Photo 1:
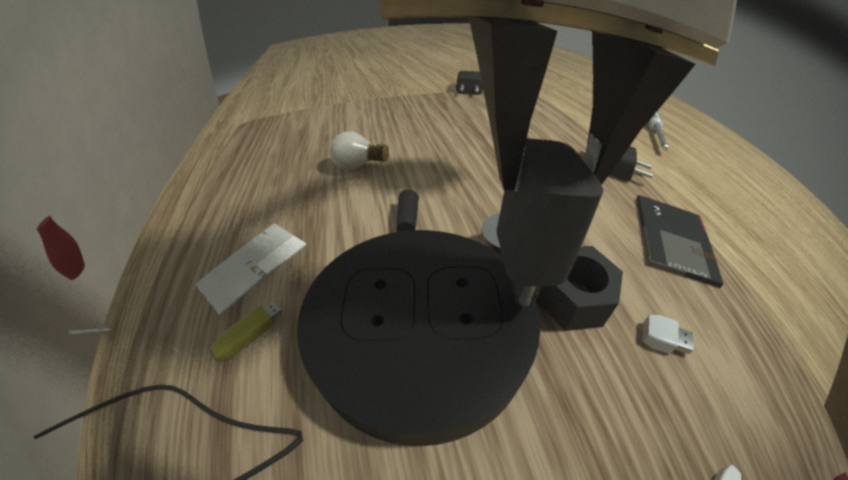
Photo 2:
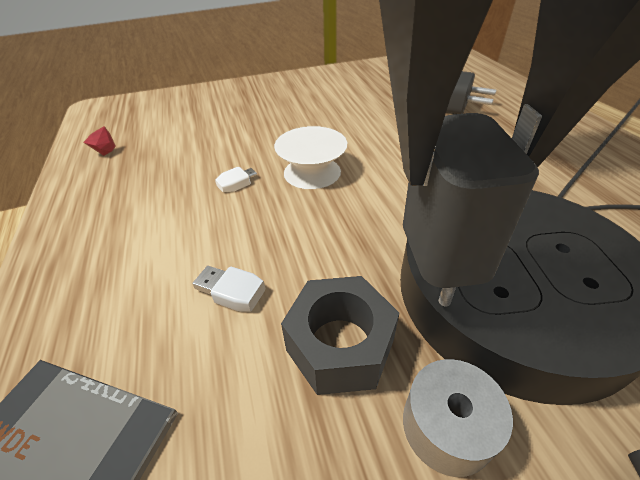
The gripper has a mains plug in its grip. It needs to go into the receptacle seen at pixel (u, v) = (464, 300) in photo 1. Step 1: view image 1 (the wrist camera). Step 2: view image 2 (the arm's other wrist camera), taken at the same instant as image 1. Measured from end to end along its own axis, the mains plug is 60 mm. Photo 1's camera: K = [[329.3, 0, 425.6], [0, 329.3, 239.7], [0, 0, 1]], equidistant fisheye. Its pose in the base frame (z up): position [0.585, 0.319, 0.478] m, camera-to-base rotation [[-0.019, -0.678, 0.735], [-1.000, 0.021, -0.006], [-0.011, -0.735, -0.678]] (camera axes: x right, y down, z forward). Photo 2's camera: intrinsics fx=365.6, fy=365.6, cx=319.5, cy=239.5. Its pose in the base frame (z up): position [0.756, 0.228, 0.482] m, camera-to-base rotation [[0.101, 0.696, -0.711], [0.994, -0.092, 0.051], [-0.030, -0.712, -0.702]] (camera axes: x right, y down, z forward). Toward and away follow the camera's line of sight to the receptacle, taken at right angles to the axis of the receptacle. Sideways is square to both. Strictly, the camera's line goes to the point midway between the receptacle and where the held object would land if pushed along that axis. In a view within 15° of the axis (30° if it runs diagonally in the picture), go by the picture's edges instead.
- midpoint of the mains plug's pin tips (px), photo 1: [519, 285]
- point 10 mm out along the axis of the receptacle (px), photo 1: [466, 284]
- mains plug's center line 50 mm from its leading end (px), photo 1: [549, 187]
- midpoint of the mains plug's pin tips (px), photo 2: [436, 281]
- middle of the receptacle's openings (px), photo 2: [490, 273]
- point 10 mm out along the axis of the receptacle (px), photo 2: [498, 256]
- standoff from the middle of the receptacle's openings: 3.4 mm
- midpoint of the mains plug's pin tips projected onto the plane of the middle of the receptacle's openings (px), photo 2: [434, 287]
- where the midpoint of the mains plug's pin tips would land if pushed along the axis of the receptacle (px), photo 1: [518, 290]
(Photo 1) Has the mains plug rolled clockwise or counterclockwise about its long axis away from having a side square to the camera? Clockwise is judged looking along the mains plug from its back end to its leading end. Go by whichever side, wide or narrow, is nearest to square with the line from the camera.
counterclockwise
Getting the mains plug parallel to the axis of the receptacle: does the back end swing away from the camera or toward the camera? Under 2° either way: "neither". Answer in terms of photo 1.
neither
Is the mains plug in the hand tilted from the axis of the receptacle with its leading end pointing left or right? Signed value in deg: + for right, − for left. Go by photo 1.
-1.6
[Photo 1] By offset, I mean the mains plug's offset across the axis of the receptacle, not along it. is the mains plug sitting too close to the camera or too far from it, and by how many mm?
too far from the camera, 11.6 mm
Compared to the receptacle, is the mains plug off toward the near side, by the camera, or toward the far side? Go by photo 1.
Toward the far side, 11.6 mm.
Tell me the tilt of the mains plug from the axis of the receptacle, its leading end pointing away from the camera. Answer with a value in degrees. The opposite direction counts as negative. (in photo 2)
1.6
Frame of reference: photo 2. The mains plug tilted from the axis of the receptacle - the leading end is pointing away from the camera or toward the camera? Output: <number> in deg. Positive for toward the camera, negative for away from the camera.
-1.6
